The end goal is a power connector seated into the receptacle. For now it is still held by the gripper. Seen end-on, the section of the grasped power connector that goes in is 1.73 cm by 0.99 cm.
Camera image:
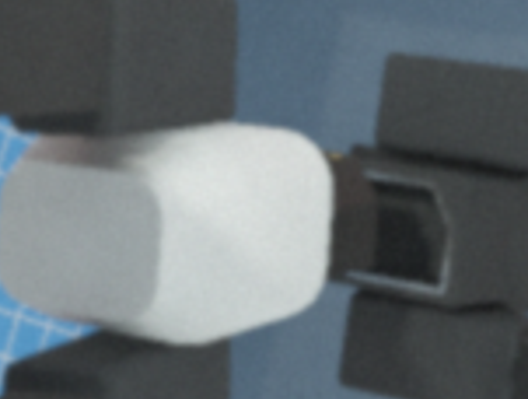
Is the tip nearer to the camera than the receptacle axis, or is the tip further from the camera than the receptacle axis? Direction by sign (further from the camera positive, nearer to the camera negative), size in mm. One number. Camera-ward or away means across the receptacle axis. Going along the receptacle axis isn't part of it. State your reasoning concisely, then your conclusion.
Tip at (296, 200), receptacle at (371, 226)
Gap along the axis ≈ 17.9 mm
Pushed straight in, it lands at (379, 202)
Its miss has a component of 6.9 px nearer to the camera
Scale that way ≈ 8.61 px/mm
Offset = 6.9 / 8.61 = 0.8 mm
=> -0.8
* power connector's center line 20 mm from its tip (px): (173, 222)
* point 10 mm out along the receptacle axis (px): (327, 226)
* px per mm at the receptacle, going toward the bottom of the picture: 9.6
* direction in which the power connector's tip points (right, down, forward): [0.40, 0.02, 0.91]
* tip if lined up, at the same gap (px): (288, 226)
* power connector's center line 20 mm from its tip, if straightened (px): (177, 196)
